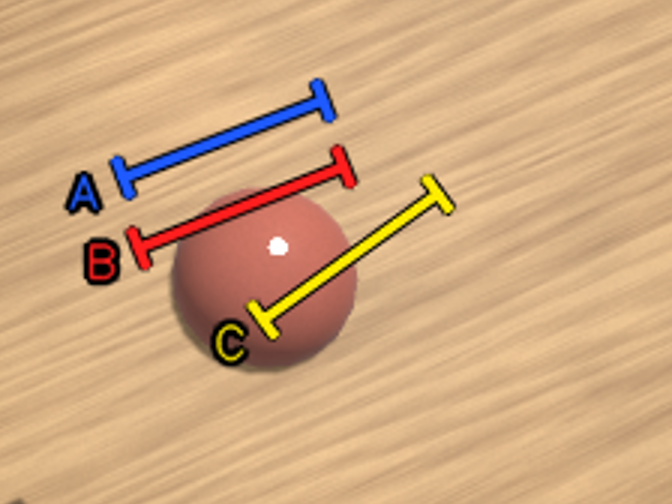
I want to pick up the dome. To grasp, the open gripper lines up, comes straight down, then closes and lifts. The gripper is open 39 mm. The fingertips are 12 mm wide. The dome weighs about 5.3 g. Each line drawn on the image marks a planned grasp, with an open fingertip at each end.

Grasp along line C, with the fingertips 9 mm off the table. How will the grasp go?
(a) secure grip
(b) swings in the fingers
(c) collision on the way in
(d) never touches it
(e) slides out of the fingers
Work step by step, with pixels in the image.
Open fingertips: [263, 320] and [437, 194]
Way in: a finger hits the dome at [237, 281].
Answer: c
